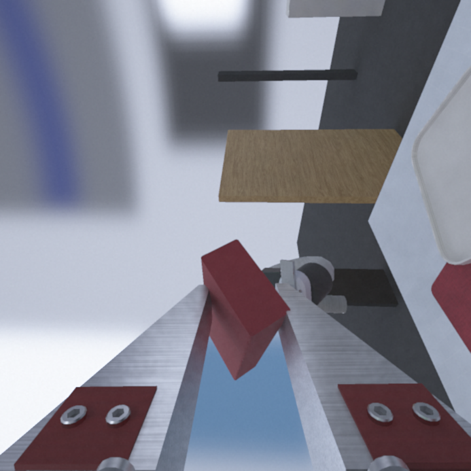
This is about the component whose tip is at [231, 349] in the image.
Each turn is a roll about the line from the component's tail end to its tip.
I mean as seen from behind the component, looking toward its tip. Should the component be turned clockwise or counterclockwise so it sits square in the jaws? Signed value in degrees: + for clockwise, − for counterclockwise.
+32

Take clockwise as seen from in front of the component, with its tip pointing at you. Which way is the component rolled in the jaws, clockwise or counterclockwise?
Clockwise
